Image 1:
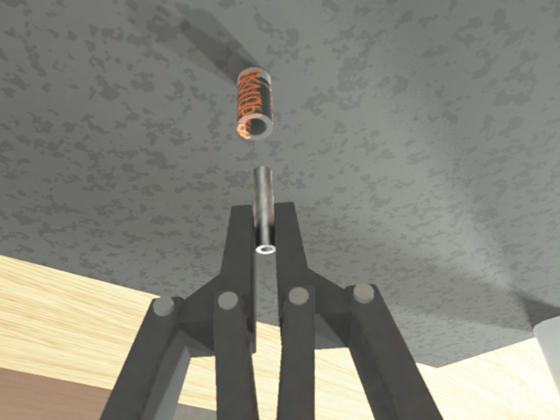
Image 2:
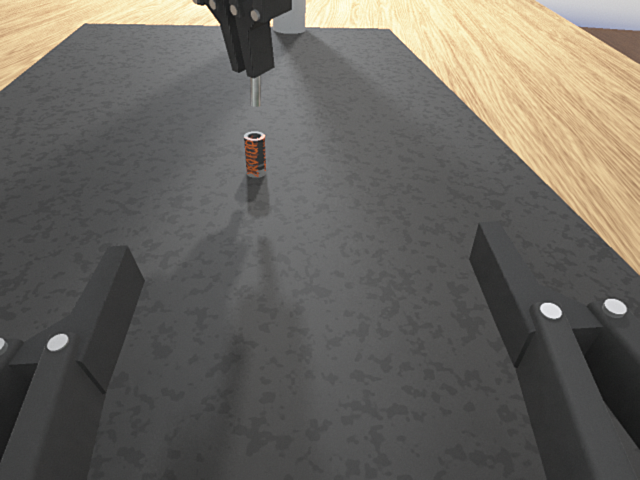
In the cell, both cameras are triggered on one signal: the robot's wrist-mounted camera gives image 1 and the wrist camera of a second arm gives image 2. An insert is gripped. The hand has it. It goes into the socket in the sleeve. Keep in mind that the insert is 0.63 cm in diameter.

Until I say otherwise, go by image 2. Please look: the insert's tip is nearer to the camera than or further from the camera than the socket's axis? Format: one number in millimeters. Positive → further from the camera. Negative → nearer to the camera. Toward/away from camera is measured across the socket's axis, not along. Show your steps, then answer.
Image 2: tip at (255, 105), socket at (254, 135)
Image 1: tip at (262, 171), socket at (255, 127)
Let g be the gap along the axis, d the offset away from image 2's camera, and s the offset to the right in image 2
s ≈ 1.4 mm
In image 2 it looks 17.8 mm out along the axis: 0.91 g + 0.42 d = 17.8
In image 1 it looks 2.0 mm across the axis (right is positive): 0.8 d - 0.6 s = 2.0
Solving: g = 17.9 mm, d = 3.6 mm
So: 3.6
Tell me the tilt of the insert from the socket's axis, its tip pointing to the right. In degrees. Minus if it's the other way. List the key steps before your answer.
Tip at (255, 105)
10 mm back along its center line: (255, 87)
If it were straight, that would be at (254, 88)
The difference has a component of 1.4 px to the right
At about 1.73 px/mm, that's 1.4 / 1.73 = 0.8 mm
Its back end leans asin(0.8 / 10) = 5° that way, so its tip points to the left
So: -5
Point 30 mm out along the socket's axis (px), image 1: (256, 193)
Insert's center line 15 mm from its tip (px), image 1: (264, 210)
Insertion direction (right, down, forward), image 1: [-0.05, -0.80, 0.59]
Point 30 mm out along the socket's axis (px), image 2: (251, 87)
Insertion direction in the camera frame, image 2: [-0.04, 0.78, 0.62]
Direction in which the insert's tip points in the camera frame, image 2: [-0.11, 0.83, 0.55]
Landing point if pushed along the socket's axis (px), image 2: (256, 133)
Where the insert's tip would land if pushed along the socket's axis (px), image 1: (260, 134)
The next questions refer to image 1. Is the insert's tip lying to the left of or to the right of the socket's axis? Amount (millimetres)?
1.9 mm right
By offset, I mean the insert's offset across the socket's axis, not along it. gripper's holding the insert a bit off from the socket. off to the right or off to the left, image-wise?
to the right
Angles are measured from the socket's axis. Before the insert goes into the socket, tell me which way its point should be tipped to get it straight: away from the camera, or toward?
Away
